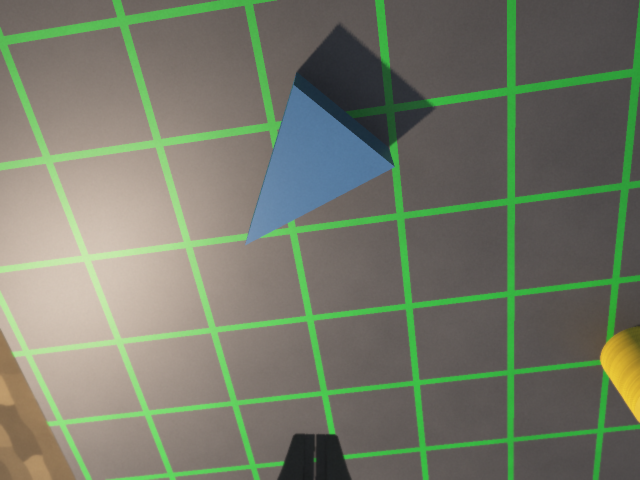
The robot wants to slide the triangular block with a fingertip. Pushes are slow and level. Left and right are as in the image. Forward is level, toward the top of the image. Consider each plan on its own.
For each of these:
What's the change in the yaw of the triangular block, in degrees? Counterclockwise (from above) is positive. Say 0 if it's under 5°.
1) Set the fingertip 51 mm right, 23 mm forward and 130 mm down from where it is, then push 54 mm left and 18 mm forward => 14
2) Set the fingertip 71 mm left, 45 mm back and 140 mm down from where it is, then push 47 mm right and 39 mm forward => 17
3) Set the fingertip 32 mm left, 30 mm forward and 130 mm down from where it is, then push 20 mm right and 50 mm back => 31
